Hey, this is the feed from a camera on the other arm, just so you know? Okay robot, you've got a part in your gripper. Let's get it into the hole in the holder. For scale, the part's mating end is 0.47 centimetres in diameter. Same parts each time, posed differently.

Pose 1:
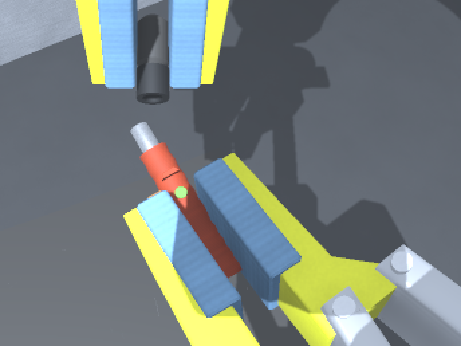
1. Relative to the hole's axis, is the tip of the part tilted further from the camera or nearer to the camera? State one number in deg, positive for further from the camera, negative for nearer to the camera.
1

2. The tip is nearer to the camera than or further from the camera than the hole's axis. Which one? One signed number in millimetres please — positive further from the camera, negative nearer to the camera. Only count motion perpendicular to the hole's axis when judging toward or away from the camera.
-1.7
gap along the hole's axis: 8.4 mm

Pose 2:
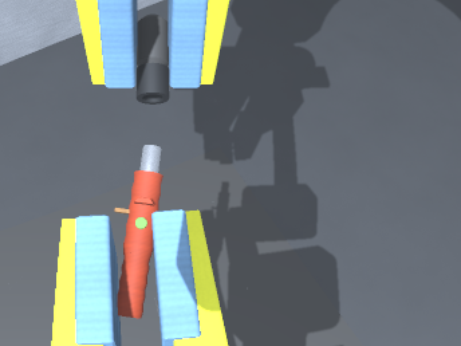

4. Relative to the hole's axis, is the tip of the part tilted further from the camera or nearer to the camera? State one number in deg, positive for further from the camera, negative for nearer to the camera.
0

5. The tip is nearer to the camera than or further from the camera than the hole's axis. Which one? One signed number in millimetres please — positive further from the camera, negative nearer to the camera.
3.1
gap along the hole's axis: 12.4 mm

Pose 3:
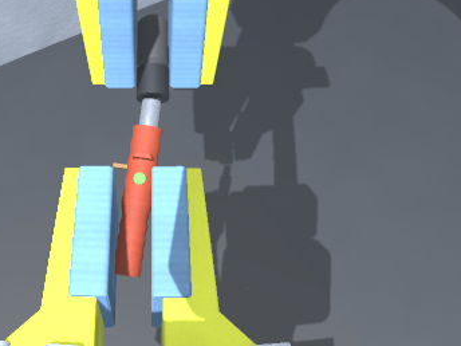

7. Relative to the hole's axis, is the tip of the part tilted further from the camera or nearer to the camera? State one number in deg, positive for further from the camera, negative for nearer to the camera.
-3

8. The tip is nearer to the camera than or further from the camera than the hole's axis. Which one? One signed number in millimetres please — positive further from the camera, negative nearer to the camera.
-4.3
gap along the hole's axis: 2.5 mm

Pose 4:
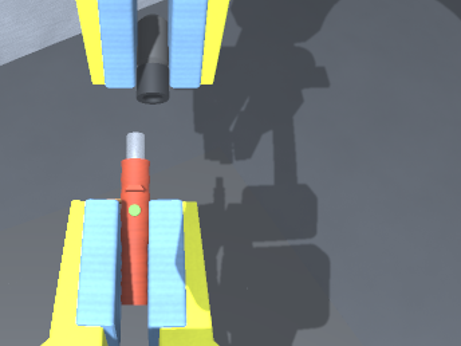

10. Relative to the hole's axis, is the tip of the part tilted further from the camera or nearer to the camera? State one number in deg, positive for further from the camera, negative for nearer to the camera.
0

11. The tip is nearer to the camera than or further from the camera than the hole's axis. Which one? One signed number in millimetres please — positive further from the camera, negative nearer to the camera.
3.0
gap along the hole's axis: 9.1 mm

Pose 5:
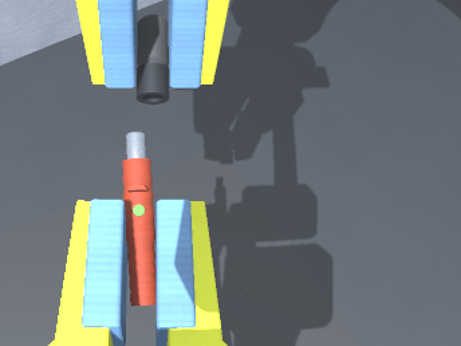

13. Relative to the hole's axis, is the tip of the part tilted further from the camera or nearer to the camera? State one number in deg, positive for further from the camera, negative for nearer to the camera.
0

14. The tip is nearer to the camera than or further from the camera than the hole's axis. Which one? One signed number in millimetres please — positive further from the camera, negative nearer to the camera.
2.1
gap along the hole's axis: 9.3 mm

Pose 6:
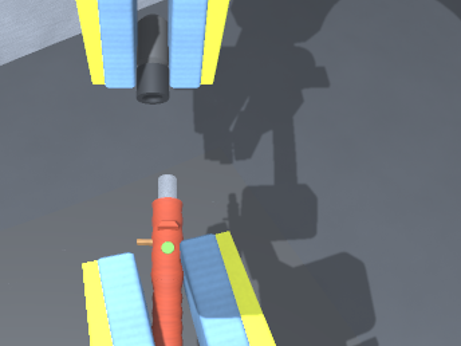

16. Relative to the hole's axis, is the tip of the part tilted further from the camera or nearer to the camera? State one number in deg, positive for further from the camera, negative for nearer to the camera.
18

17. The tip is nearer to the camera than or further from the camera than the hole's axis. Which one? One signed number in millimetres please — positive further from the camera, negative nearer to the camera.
1.6
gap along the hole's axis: 21.2 mm

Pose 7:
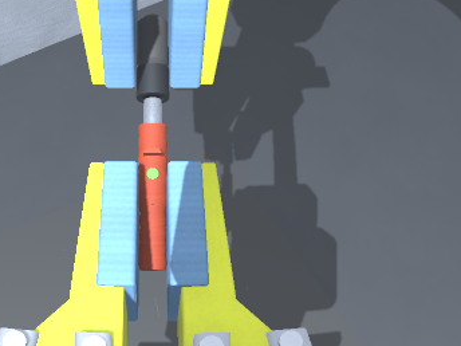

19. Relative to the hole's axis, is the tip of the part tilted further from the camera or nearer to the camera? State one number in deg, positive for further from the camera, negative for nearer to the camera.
0

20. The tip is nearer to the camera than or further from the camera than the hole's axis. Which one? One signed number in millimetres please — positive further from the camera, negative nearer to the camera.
0.0
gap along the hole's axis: 0.5 mm

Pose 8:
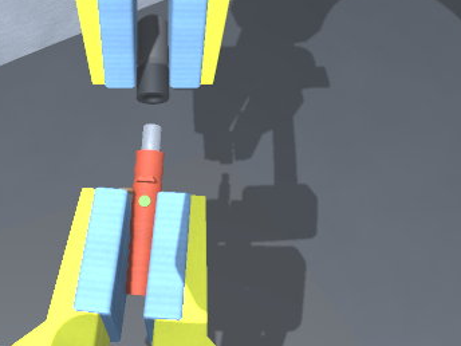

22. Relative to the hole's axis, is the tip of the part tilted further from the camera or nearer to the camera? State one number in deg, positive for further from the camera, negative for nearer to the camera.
-1

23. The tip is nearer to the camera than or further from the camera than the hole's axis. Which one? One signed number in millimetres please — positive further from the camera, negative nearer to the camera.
3.1
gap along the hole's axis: 6.7 mm
